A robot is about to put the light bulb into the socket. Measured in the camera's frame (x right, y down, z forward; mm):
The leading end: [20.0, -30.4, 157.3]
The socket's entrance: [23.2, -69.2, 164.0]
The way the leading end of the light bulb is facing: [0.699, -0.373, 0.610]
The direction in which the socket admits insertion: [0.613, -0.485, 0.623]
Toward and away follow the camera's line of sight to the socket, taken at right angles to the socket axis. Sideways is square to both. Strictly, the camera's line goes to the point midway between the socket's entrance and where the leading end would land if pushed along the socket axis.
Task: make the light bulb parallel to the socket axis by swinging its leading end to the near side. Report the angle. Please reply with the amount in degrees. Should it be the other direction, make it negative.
-3
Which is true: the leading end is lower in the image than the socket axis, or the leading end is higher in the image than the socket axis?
Lower
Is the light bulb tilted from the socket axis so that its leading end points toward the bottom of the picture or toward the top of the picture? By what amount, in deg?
Down, 8°
